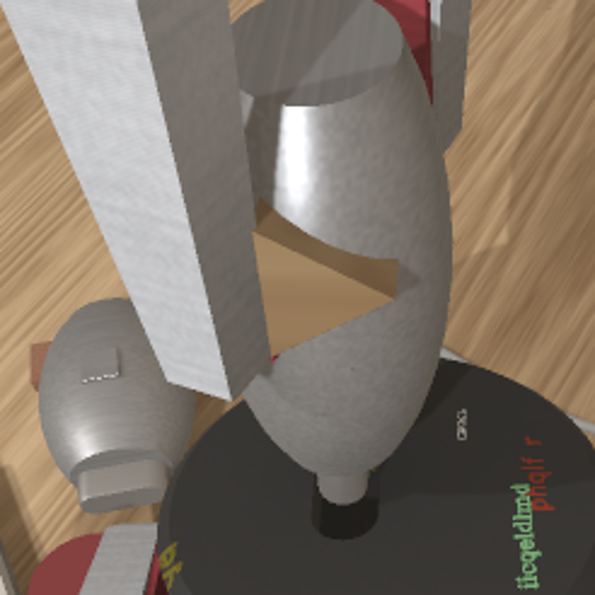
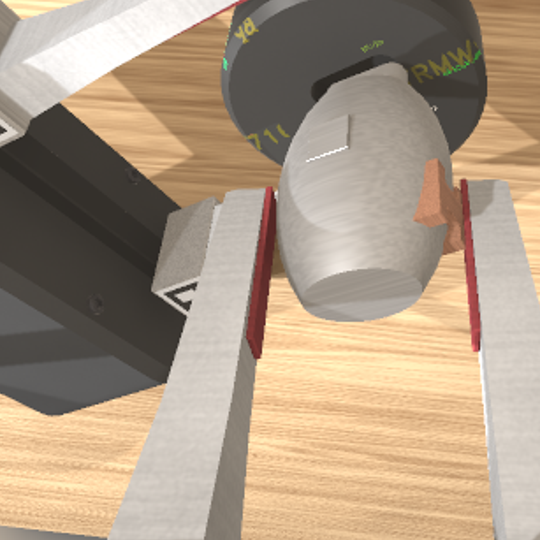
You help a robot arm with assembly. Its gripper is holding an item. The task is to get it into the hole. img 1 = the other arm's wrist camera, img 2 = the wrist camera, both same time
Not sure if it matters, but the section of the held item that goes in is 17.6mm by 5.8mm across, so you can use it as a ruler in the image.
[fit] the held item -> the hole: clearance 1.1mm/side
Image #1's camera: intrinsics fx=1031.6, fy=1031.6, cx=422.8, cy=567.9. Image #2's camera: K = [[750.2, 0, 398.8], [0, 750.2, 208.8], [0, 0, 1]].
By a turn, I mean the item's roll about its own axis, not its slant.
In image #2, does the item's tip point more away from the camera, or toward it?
away
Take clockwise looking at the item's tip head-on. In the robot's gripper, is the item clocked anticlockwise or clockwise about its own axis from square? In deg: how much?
clockwise, 24°
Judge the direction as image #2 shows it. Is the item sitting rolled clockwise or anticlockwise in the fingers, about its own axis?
anticlockwise
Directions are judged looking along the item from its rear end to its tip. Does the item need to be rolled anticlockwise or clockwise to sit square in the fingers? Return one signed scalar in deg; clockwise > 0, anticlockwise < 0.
24
